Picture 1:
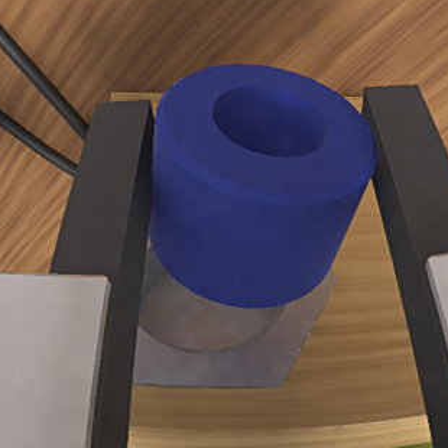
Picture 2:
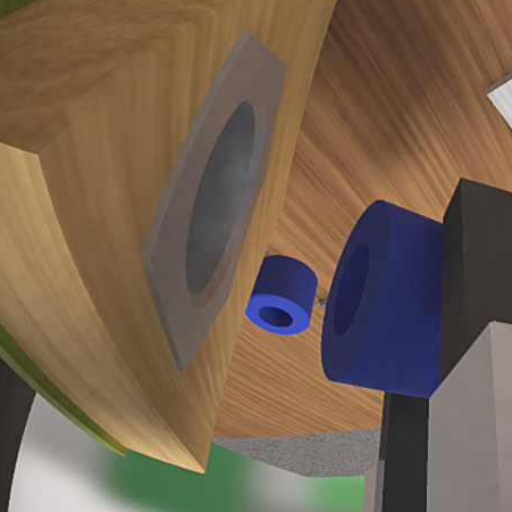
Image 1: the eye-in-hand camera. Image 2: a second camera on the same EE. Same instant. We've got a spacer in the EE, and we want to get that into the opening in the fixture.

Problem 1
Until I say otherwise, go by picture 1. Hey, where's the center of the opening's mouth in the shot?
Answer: (206, 278)
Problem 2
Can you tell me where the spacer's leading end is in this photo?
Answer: (243, 229)
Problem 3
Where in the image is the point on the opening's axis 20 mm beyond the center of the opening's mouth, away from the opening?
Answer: (203, 232)
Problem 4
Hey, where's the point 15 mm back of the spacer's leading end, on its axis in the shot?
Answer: (256, 177)
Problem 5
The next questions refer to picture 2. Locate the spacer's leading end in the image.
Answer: (349, 288)
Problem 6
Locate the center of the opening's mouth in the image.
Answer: (229, 200)
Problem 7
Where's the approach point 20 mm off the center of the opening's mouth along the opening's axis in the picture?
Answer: (321, 227)
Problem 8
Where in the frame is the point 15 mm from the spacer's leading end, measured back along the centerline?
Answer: (411, 306)
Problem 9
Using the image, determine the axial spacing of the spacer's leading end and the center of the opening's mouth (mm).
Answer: 29
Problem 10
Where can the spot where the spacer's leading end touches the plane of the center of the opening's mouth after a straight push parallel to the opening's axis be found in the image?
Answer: (218, 251)
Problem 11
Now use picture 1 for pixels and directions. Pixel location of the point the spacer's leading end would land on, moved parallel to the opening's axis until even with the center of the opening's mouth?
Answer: (240, 299)
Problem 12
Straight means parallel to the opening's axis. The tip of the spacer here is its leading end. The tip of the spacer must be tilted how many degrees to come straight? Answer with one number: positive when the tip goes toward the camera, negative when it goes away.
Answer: -3°
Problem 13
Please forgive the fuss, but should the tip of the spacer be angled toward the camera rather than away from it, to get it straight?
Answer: No
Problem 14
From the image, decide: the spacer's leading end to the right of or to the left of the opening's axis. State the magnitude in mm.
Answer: 9 mm right
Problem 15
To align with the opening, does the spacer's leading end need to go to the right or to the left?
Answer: Left
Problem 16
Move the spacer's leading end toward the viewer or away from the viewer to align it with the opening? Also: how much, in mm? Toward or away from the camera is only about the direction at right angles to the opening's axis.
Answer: 6 mm away
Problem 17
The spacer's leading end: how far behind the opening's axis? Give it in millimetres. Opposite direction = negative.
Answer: -6
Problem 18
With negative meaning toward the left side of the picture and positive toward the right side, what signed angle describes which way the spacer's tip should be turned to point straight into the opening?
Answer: +8°
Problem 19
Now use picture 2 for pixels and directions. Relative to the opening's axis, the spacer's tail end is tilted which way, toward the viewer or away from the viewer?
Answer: Away
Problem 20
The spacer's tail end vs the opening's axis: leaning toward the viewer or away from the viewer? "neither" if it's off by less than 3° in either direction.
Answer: Away
